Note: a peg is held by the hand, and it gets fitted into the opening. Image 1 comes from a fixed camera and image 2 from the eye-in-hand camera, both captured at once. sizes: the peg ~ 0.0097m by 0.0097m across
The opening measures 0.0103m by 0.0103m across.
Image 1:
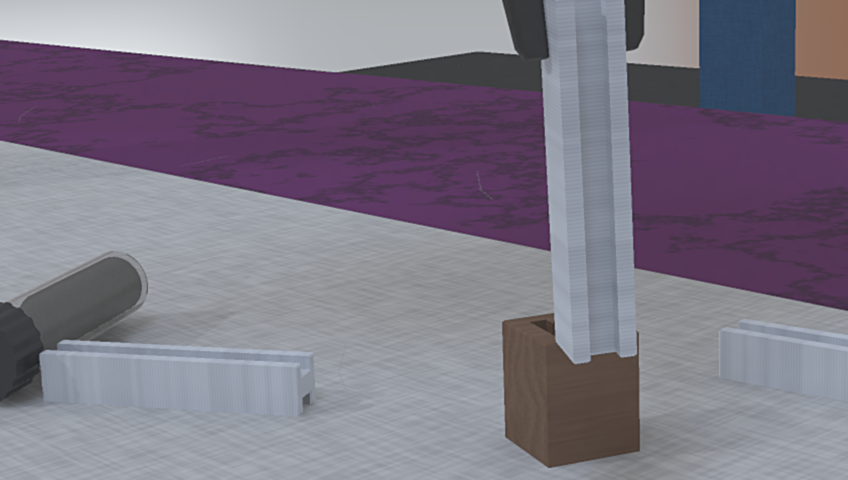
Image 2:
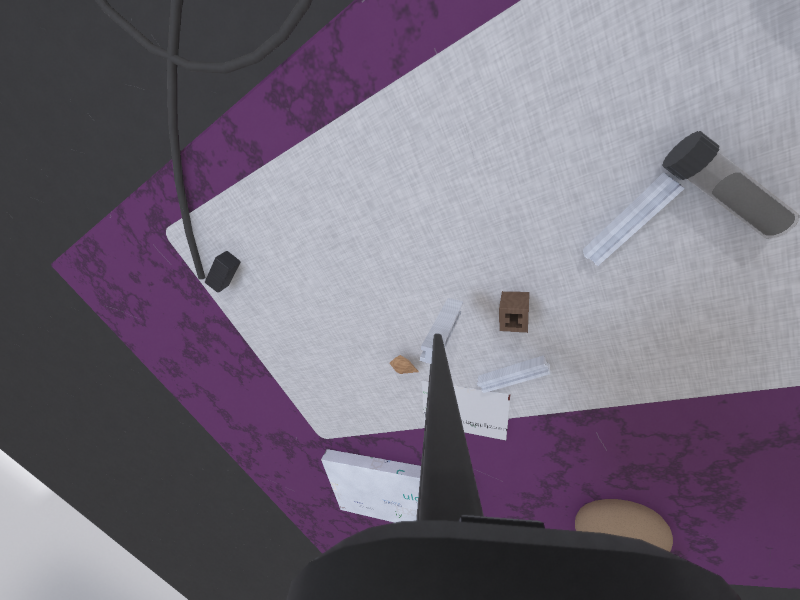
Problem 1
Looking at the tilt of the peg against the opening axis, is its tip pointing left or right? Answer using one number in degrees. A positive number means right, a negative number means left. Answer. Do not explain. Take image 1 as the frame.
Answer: +2
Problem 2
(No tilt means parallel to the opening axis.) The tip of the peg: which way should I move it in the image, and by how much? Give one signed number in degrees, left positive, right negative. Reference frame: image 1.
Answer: 2°
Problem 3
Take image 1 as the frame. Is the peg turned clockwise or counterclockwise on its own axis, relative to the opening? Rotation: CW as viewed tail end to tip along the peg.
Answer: Clockwise
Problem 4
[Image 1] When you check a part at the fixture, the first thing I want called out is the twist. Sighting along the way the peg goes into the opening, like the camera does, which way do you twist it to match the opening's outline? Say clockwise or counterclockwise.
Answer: counterclockwise
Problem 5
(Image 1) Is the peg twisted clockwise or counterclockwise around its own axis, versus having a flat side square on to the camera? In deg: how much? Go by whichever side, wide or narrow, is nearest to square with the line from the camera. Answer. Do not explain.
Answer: Counterclockwise, 16 deg
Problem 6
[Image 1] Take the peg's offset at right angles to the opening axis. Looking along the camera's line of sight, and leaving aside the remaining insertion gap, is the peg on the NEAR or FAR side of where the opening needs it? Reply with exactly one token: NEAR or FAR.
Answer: NEAR
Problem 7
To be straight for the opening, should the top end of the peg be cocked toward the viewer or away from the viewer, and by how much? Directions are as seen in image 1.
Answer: Away from the viewer, 4°
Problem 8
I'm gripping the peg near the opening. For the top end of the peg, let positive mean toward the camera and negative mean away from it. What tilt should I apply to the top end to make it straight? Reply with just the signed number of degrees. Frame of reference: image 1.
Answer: -4
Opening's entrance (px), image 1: (569, 325)
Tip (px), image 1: (595, 349)
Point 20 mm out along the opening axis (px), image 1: (566, 211)
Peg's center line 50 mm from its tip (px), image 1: (581, 18)
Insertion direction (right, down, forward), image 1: [0.04, 0.97, 0.22]
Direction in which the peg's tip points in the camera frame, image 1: [0.07, 0.96, 0.29]
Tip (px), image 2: (454, 306)
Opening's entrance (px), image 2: (513, 320)
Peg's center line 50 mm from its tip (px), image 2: (431, 351)
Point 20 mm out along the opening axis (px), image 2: (511, 339)
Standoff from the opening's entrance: 6.8 mm
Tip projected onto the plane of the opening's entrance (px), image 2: (456, 300)
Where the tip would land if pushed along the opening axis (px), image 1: (596, 392)
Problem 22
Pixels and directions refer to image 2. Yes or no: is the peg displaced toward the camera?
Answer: Yes
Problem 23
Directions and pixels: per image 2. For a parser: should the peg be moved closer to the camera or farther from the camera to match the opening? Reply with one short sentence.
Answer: It should be moved farther from the camera.
